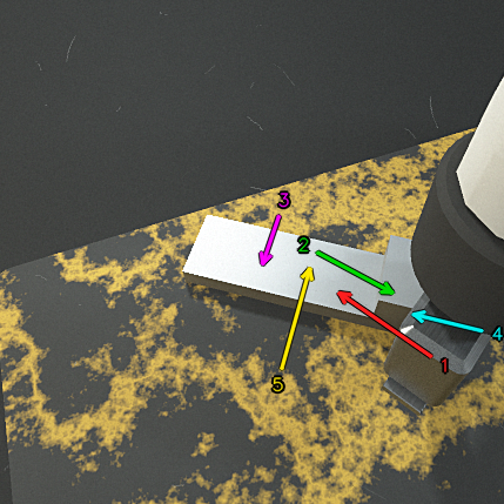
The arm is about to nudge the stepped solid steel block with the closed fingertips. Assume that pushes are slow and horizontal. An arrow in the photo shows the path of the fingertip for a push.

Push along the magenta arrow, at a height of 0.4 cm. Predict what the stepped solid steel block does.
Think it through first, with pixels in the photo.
The push goes from (278, 216) to (262, 263).
In the photo, it goes mostly down.
The center of mass is at (333, 276). Projected to the push's height, it's at (332, 282).
The push's line passes left of the center of mass.
Pushing down, left of the center of mass, turns it counterclockwise.
Answer: It slides, and turns counterclockwise by about 25° (seen from above).
